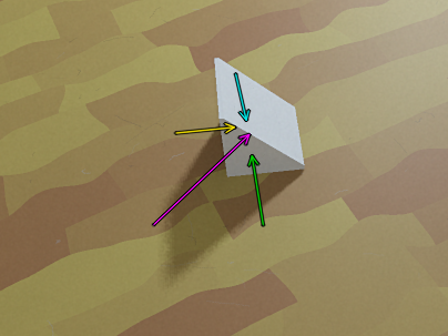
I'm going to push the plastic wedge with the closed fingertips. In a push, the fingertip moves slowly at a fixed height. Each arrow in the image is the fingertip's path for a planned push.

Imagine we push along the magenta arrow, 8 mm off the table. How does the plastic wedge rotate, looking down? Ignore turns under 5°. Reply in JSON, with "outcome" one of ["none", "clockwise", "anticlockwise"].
{"outcome": "anticlockwise"}
